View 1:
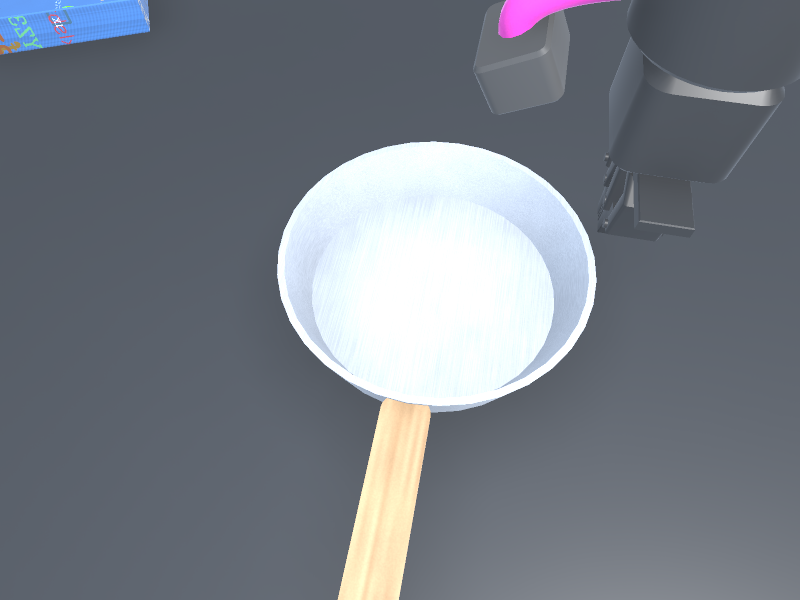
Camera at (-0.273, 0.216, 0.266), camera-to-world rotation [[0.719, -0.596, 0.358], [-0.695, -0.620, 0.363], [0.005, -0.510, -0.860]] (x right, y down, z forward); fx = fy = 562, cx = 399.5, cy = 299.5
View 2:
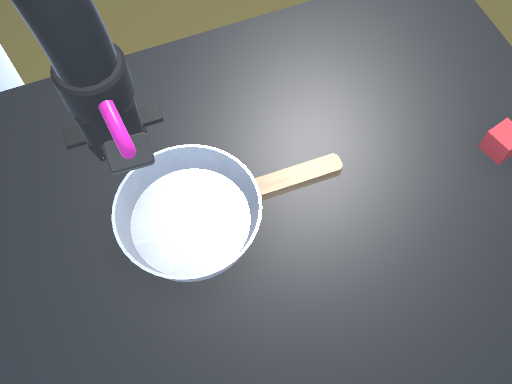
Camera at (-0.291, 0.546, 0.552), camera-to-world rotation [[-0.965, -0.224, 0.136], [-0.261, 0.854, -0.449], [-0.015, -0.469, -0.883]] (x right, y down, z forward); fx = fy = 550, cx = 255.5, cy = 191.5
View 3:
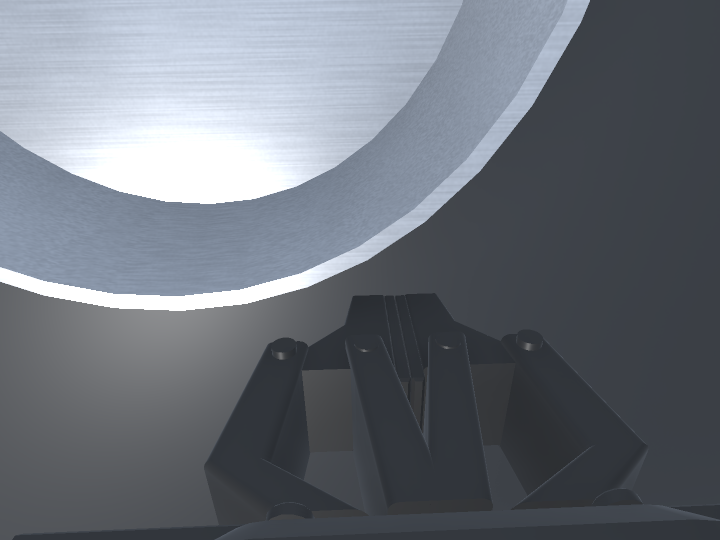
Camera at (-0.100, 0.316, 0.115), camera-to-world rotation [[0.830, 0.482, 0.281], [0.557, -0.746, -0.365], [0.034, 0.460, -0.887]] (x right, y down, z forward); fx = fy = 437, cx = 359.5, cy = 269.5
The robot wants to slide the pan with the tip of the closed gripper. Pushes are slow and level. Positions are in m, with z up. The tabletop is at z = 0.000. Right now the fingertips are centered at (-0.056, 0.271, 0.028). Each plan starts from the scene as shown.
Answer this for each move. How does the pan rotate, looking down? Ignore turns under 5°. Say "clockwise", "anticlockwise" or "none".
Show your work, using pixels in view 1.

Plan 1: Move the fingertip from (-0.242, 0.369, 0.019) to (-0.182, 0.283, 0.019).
Center of mass: (431, 291)
Path: (229, 325) to (437, 363)
Looking along the push, its line passes 0.044 m right of the center of mass.
Pushing on the right turns it counterclockwise.
Answer: anticlockwise

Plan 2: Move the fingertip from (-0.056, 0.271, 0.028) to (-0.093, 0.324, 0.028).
Center of mass: (431, 291)
Path: (617, 220) to (498, 202)
Looking along the push, its line passes 0.053 m right of the center of mass.
Pushing on the right turns it counterclockwise.
Answer: anticlockwise
